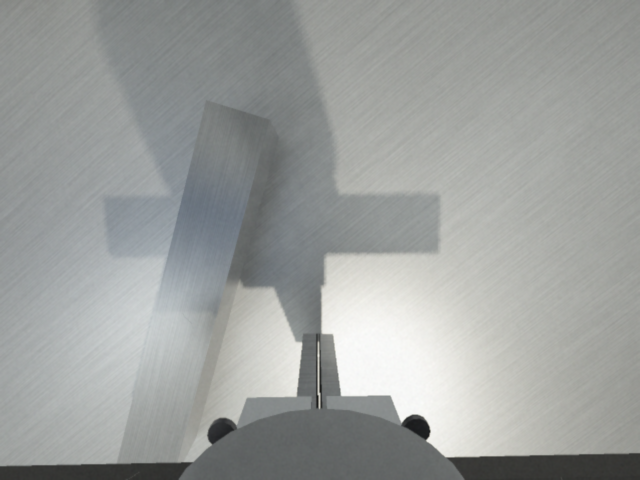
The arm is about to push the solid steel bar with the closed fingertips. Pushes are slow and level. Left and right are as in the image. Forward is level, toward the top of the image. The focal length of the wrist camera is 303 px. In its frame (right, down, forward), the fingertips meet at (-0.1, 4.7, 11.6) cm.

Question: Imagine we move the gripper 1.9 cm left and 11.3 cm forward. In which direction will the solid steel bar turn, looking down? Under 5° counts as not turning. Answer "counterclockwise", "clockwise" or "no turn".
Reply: no turn
